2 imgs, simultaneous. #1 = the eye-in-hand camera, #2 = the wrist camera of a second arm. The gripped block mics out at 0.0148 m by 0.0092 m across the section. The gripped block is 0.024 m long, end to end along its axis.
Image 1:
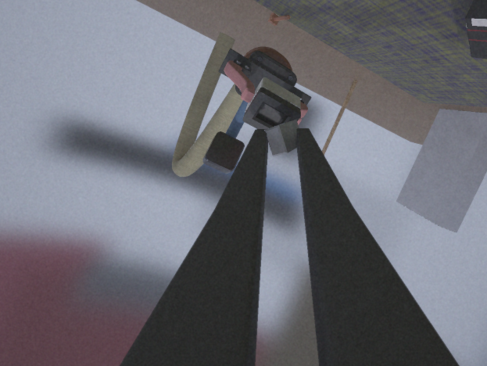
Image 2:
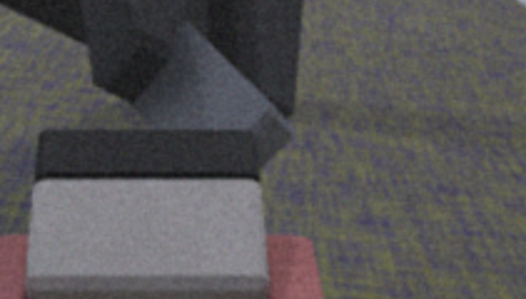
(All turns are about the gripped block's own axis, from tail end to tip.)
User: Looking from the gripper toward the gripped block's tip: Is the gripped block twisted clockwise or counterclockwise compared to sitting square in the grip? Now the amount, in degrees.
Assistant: counterclockwise, 18.5°

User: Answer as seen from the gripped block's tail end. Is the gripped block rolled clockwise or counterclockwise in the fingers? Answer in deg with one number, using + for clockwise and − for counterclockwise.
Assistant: -18.5

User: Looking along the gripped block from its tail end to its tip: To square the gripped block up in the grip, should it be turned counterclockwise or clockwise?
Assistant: clockwise
